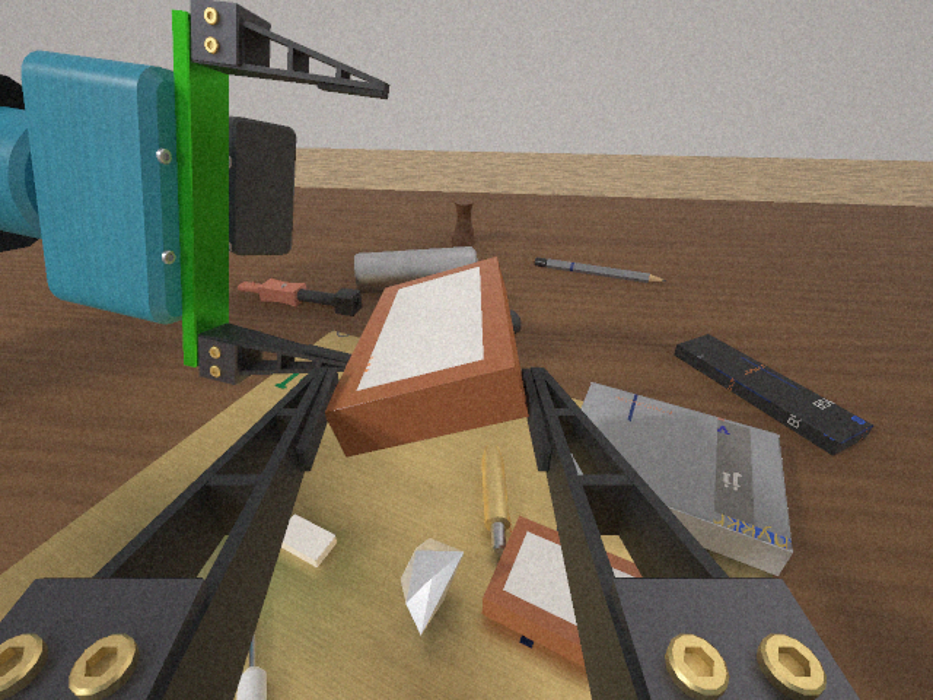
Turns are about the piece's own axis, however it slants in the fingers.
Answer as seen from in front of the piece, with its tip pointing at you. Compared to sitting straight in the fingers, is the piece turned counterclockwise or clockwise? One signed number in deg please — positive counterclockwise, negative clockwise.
-17

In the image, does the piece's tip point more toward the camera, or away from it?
Away

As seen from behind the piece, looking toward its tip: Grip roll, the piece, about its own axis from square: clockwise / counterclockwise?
Counterclockwise
